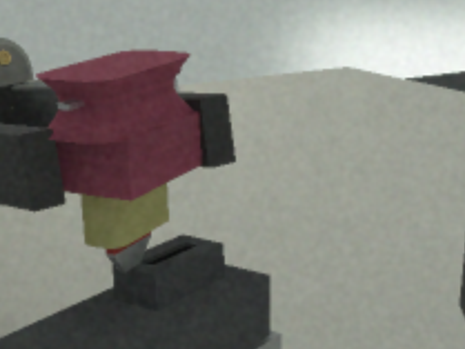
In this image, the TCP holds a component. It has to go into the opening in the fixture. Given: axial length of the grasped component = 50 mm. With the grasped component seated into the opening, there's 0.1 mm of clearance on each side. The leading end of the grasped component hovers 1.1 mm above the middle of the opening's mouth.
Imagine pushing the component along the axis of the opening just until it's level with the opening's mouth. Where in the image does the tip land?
[130, 271]
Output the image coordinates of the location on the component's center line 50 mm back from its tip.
[117, 64]
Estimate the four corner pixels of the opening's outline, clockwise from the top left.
[143, 261], [185, 243], [194, 245], [152, 264]
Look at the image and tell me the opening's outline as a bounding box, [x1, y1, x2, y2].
[143, 243, 194, 264]
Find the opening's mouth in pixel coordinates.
[169, 253]
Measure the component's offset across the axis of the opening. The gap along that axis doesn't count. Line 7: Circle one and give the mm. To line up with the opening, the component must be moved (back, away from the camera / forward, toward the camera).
Back, away from the camera, 11.7 mm
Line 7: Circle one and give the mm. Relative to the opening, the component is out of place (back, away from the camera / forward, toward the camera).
Forward, toward the camera, 11.7 mm
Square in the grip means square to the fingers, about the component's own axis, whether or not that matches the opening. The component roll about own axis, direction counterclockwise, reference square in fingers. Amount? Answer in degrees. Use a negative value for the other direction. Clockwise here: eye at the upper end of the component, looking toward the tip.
27.3
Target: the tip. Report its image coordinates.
[130, 267]
